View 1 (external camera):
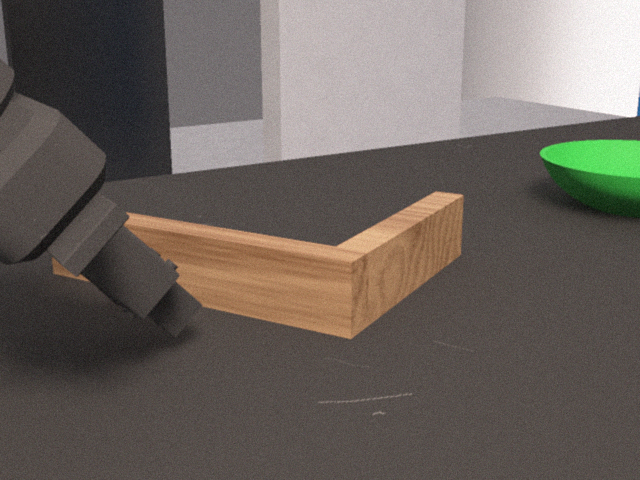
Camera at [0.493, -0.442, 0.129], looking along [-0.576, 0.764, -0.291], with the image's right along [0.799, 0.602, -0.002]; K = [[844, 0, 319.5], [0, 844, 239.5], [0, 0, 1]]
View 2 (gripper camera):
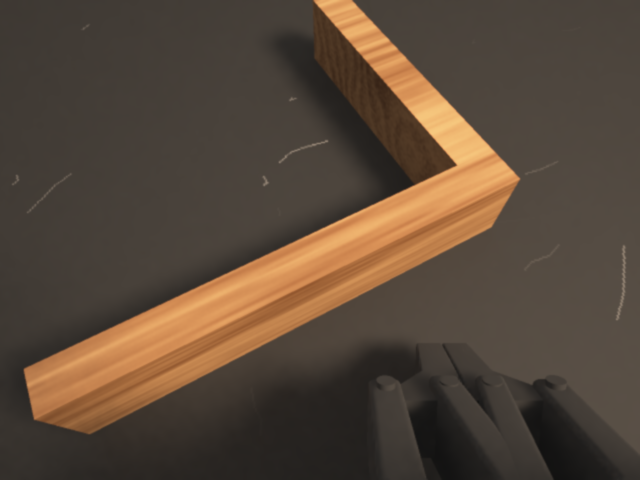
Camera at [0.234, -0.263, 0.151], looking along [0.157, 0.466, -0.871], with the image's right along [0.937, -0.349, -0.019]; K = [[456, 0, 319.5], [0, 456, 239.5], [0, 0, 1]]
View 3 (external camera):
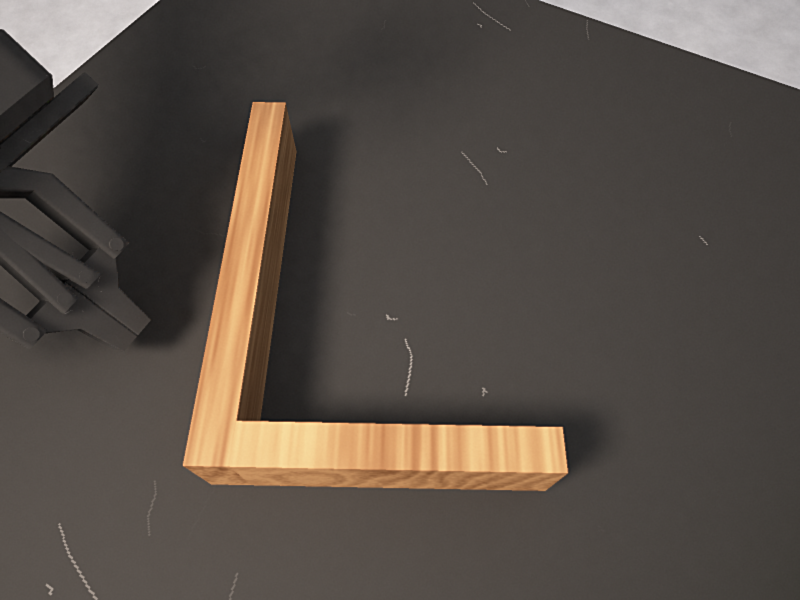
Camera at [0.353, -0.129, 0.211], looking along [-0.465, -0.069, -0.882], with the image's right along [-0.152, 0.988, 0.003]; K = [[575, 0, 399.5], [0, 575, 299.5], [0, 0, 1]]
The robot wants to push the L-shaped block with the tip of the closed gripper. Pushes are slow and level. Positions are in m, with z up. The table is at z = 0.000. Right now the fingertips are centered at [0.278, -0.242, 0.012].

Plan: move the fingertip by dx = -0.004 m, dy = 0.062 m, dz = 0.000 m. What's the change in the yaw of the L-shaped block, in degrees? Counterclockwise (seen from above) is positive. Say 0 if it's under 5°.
0

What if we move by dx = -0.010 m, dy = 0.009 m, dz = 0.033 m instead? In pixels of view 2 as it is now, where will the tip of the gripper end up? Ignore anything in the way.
[416, 312]
